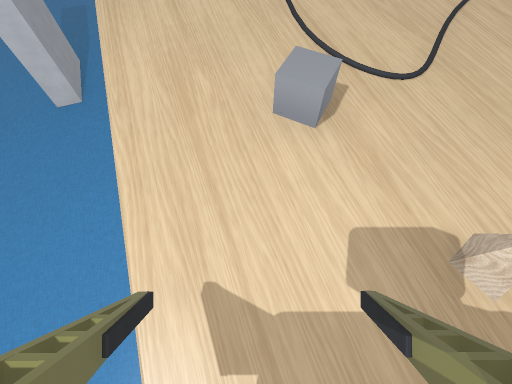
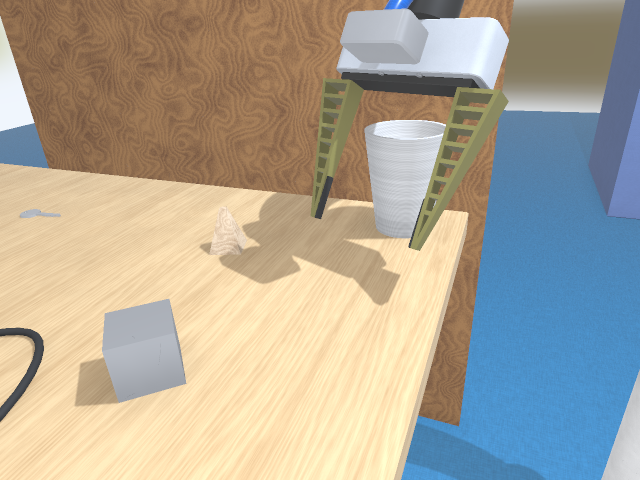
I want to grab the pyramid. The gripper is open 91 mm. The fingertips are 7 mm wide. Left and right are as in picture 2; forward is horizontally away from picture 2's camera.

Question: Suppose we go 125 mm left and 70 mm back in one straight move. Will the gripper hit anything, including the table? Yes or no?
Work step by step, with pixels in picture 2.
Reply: Path of the gripper's tip: (360, 232) to (182, 284)
Height above the table: 47 mm to 47 mm
Nothing is in the way.
Answer: No
